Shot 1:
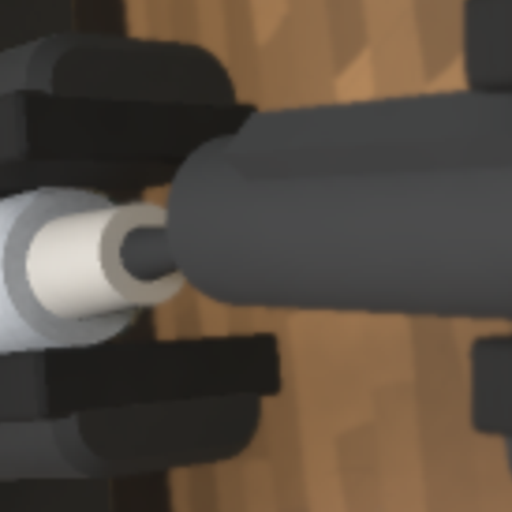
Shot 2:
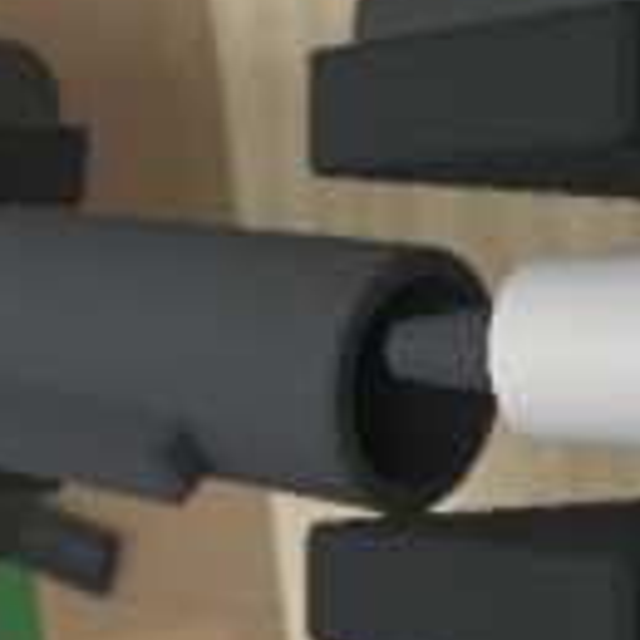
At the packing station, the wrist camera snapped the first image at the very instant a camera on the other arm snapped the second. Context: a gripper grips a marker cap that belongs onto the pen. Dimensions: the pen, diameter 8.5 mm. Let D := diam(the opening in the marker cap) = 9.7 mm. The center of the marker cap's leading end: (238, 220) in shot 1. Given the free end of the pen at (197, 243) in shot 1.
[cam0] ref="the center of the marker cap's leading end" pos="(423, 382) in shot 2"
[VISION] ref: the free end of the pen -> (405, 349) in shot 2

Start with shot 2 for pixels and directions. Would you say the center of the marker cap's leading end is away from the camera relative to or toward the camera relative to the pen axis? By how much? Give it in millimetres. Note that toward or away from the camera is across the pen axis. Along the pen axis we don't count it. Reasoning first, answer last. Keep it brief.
Shot 2: leading end at (423, 382), pen at (405, 349)
Shot 1: leading end at (238, 220), pen at (197, 243)
Let g be the gap along the axis, d the offset away from shot 2's camera, and s the offset downward in shot 2
s ≈ 1.4 mm
In shot 2 it looks -0.8 mm out along the axis: 0.77 g - 0.64 d + 0.01 s = -0.8
In shot 1 it looks 3.2 mm out along the axis: 0.52 g + 0.85 d + 0.11 s = 3.2
Solving: g = 1.3 mm, d = 2.8 mm
So: away, 2.8 mm
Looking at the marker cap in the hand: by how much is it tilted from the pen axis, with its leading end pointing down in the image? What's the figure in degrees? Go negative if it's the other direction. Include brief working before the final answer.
Leading end at (423, 382)
20 mm back along its center line: (122, 337)
If it were straight, that would be at (118, 377)
The difference has a component of 40.5 px up in the image
At about 19.6 px/mm, that's 40.5 / 19.6 = 2.1 mm
Its rear end leans asin(2.1 / 20) = 6° that way, so its leading end points down in the image
So: +6
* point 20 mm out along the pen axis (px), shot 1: (364, 210)
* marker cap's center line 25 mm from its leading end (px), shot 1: (466, 216)
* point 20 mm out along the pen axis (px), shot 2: (94, 348)
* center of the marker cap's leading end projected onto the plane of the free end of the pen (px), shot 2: (445, 382)
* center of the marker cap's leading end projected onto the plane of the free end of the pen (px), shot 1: (228, 222)
